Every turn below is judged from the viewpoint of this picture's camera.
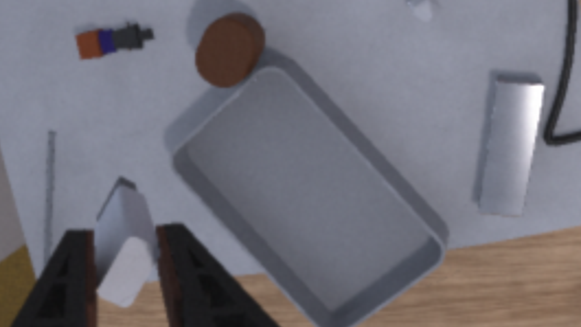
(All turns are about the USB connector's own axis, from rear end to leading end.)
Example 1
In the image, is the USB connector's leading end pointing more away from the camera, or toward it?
away
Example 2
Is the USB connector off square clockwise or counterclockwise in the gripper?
clockwise
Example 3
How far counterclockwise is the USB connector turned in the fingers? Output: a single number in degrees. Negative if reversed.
-30
